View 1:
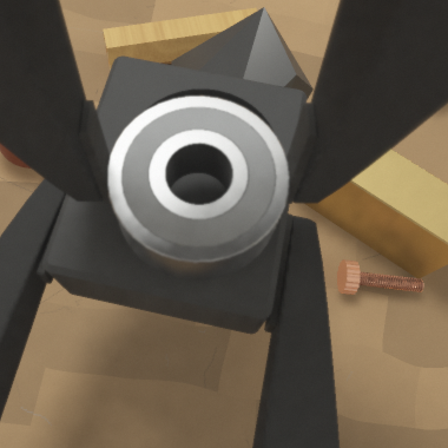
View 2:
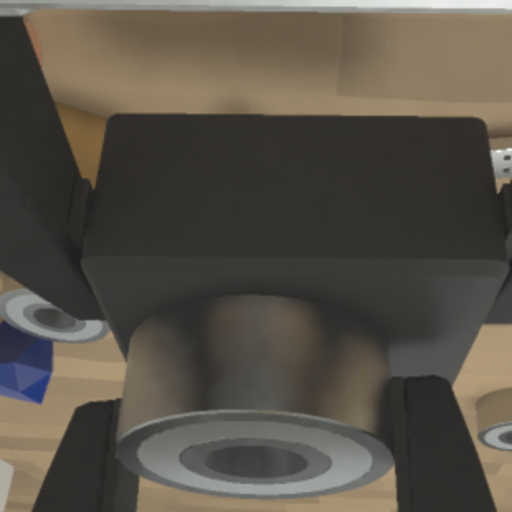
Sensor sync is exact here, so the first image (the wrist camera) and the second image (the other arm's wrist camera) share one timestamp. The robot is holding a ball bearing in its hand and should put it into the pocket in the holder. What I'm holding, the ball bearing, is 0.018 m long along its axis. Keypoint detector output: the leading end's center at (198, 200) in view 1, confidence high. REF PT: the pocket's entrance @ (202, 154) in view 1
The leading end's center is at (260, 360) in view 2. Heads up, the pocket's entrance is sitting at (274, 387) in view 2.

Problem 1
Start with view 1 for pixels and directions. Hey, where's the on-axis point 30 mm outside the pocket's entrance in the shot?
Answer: (203, 93)
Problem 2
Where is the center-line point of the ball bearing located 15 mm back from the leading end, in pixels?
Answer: (198, 177)
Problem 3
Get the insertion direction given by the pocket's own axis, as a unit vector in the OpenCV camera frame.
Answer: [-0.03, 0.40, 0.92]
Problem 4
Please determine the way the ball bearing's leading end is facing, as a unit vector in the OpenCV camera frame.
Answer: [-0.04, 0.40, 0.92]
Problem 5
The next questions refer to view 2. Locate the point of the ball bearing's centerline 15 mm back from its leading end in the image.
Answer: (256, 447)
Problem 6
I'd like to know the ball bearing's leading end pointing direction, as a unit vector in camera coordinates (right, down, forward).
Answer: [0.02, -0.87, 0.49]
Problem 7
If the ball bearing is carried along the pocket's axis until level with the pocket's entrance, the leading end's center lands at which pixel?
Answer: (260, 352)
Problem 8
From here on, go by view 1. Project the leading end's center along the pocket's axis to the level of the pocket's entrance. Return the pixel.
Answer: (198, 203)
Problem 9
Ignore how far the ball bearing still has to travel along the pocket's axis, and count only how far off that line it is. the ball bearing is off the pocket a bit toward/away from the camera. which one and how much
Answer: toward, 14.7 mm
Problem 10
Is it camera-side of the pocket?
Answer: Yes.
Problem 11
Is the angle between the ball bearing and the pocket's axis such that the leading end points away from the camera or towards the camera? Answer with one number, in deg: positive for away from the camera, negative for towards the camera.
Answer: +0.2
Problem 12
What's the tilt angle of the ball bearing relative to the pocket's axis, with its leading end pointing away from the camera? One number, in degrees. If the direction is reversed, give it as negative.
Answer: +0.2
